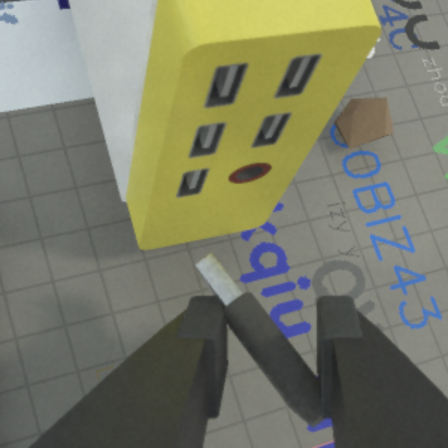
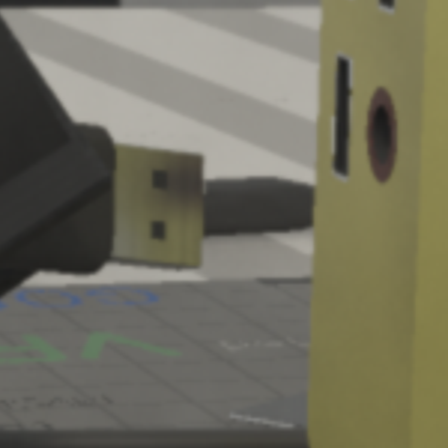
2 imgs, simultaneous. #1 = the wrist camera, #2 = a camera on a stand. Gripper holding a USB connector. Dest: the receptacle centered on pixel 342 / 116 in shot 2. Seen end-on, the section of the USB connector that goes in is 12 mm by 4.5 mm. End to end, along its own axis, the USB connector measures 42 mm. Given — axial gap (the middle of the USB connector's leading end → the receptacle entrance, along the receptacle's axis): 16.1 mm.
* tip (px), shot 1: (207, 267)
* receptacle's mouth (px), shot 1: (192, 183)
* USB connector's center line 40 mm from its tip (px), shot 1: (317, 411)
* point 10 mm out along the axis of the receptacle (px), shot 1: (204, 225)
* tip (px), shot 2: (192, 212)
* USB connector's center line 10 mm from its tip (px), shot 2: (111, 203)
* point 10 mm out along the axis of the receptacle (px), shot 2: (250, 117)
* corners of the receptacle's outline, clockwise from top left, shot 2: (337, 55), (351, 61), (347, 178), (333, 171)
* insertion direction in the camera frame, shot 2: [0.91, -0.02, 0.42]
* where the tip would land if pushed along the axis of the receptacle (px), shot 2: (340, 210)
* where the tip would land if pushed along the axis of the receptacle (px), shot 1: (188, 201)
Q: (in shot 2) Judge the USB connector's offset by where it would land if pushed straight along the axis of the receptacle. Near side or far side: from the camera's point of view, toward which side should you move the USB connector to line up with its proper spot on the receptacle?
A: Near side
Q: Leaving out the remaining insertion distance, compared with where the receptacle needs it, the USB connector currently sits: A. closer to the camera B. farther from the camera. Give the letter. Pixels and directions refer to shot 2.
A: B
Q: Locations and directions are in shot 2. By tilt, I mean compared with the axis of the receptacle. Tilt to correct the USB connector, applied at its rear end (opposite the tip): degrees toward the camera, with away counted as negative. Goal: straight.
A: -19°
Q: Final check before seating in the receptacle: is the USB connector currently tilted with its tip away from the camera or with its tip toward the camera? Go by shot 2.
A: It is tilted with its tip 19° away from the camera.
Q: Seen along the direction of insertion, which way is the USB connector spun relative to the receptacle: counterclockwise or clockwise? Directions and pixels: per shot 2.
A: It's spun counterclockwise.
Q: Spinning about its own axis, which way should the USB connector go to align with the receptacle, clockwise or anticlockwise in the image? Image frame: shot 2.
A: It should go clockwise.
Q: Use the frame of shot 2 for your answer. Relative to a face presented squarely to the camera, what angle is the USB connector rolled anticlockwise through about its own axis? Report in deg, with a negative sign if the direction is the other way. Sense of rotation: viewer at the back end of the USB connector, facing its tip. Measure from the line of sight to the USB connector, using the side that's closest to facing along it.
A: 10
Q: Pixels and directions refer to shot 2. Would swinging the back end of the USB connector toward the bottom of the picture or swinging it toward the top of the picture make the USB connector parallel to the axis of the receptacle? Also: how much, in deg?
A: down, 7 degrees
